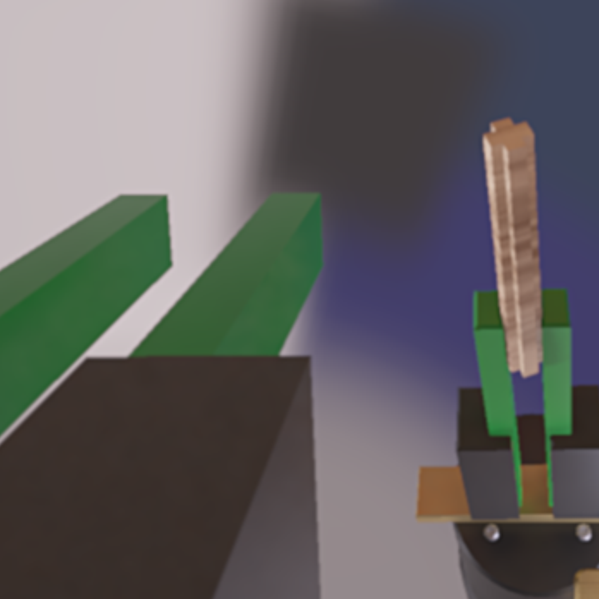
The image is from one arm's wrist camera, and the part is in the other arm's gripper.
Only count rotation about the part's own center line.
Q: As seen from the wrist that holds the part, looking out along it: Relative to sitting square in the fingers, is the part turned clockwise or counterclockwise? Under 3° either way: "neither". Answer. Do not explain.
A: Clockwise
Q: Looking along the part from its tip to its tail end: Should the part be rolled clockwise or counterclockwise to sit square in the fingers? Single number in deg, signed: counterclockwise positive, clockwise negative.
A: -19.8
